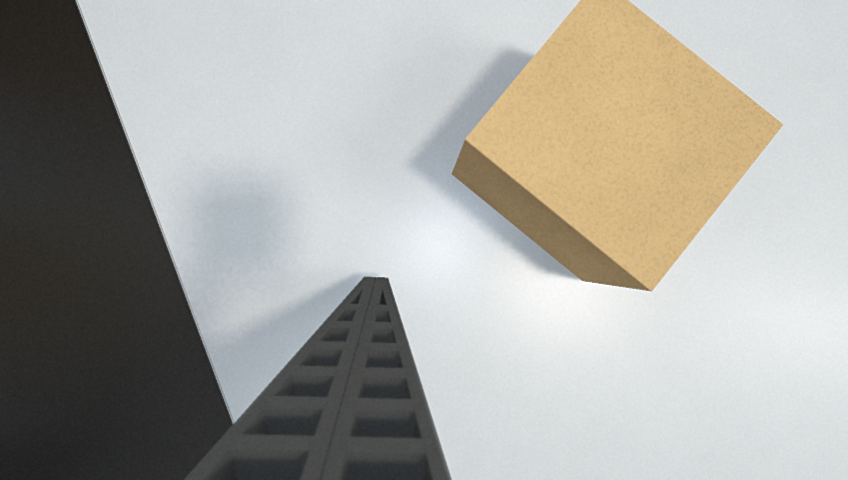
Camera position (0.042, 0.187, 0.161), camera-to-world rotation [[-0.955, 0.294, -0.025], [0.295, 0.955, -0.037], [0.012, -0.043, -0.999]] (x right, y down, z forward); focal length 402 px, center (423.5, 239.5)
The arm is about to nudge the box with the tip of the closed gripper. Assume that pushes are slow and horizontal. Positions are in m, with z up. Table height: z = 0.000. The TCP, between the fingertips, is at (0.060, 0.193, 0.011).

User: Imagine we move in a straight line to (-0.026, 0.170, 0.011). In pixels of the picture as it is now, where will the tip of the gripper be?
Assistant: (576, 162)

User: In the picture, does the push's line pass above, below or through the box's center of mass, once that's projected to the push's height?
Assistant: Through it

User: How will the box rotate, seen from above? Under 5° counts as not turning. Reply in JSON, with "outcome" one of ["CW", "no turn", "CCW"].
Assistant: {"outcome": "no turn"}
